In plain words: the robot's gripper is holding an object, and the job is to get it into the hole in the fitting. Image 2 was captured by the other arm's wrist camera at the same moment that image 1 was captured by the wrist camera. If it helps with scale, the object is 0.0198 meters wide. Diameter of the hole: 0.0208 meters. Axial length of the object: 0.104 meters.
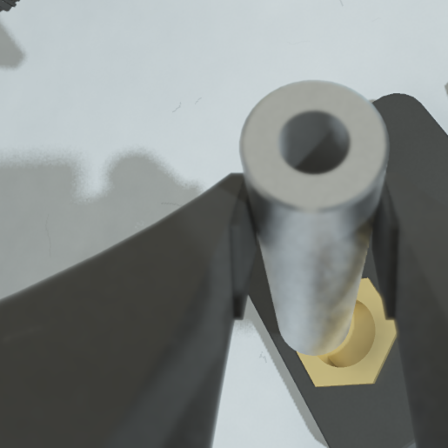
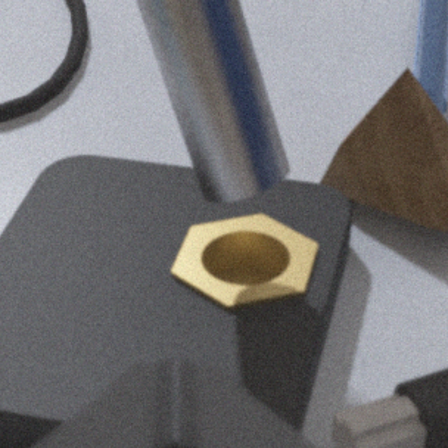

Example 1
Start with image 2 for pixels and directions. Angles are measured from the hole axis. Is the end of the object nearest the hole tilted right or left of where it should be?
right
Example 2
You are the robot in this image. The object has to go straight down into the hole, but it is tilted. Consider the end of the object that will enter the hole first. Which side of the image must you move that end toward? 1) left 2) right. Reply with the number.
1
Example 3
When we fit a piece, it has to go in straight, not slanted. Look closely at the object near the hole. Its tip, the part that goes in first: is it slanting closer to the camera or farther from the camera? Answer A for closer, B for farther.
A
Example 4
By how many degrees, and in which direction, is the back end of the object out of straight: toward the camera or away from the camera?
15.1°, away from the camera
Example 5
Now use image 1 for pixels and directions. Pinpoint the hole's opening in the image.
[341, 331]
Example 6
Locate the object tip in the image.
[314, 318]
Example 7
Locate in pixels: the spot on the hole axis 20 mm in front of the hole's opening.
[315, 319]
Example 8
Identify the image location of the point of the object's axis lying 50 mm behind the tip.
[314, 264]
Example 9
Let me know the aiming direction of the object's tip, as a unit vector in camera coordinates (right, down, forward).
[0.00, 0.39, 0.92]
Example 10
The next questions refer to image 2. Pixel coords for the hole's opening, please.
[245, 257]
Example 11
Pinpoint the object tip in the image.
[246, 182]
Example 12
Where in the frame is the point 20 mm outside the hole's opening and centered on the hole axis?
[246, 183]
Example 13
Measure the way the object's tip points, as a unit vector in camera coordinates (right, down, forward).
[0.33, 0.83, 0.45]
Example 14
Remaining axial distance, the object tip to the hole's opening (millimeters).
20 mm
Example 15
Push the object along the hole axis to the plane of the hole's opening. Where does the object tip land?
[245, 258]
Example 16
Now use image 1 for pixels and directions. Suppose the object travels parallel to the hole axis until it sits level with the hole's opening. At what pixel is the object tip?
[341, 330]
